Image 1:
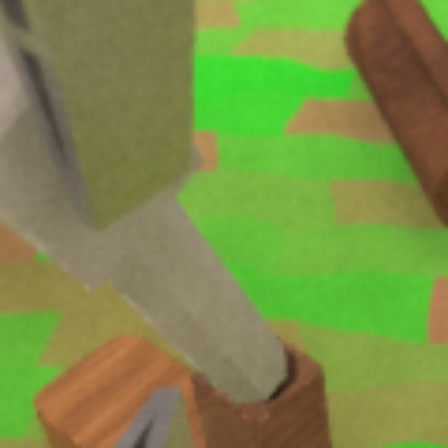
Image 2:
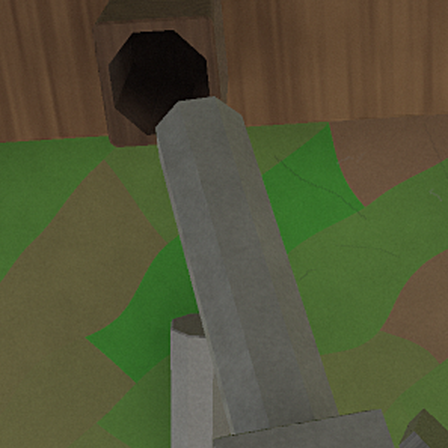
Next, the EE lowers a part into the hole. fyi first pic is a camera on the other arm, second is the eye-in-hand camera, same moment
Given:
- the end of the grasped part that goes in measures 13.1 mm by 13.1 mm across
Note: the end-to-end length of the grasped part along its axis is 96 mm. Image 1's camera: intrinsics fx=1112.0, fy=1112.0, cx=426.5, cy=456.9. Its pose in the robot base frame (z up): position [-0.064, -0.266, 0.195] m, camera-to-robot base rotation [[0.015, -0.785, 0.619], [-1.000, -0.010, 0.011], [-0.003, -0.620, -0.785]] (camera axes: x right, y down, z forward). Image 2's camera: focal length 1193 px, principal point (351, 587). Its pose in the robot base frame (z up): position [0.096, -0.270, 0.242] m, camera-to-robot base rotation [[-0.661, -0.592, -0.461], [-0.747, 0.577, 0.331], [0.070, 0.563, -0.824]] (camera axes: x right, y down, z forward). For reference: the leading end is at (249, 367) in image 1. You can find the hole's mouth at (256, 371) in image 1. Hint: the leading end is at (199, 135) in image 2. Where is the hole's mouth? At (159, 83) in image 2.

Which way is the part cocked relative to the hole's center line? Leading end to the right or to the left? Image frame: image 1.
Right
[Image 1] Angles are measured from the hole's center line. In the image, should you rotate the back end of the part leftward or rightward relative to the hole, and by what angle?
Rightward, 12°
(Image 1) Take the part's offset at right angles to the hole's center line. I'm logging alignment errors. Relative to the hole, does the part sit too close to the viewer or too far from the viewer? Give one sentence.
It sits too close to the viewer.
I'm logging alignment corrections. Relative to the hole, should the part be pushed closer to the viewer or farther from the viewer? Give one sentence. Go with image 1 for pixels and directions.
It should be pushed farther from the viewer.
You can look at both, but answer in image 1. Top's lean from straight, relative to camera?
22° toward the camera.
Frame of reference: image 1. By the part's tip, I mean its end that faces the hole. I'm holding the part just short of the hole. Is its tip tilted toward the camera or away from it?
Away from the camera.
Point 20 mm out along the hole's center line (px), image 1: (242, 292)
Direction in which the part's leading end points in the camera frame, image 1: [0.12, 0.24, 0.96]
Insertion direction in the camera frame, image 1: [0.00, 0.62, 0.78]
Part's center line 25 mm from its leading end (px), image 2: (231, 245)
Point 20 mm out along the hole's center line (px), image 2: (151, 113)
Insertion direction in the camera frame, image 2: [-0.07, -0.56, 0.82]
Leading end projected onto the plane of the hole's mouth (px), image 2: (202, 119)
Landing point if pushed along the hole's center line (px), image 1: (256, 404)
